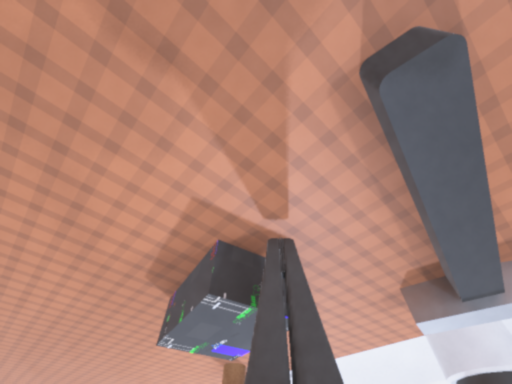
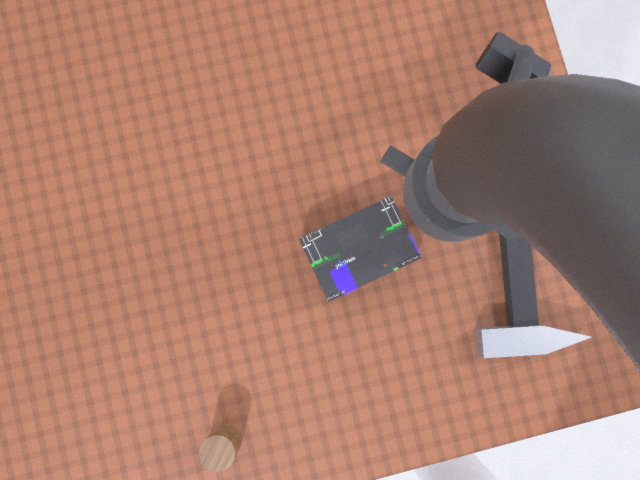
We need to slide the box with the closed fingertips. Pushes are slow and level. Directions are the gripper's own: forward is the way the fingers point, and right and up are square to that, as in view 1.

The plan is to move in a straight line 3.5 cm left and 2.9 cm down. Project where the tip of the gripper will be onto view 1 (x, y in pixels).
[224, 269]

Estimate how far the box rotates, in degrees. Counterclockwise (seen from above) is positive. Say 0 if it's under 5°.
16
